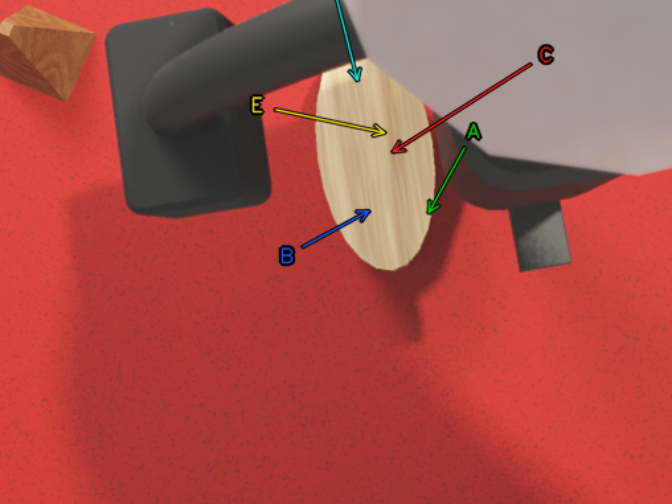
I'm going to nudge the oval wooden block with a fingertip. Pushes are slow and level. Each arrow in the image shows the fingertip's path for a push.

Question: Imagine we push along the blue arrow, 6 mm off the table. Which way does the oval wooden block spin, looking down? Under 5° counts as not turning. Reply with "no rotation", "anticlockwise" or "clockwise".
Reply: anticlockwise
